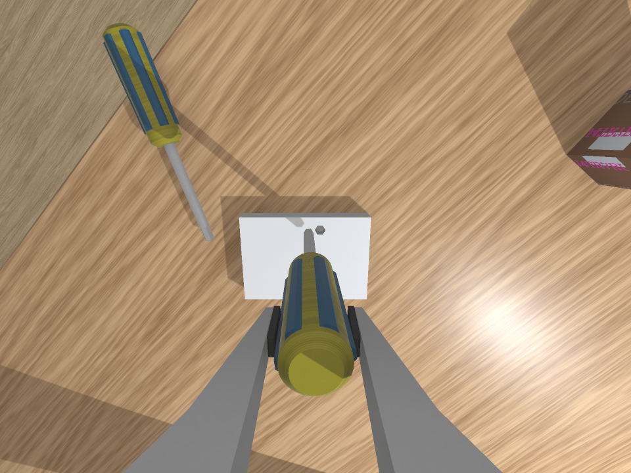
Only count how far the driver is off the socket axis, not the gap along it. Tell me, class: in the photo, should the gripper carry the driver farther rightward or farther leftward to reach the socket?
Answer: It should carry it farther rightward.
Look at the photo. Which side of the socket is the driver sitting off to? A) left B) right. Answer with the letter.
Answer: A
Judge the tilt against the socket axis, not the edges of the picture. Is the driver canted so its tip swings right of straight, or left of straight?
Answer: Left
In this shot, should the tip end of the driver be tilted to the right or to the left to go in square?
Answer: It should be tilted to the right.
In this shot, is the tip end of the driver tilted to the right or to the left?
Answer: It's tilted to the left.
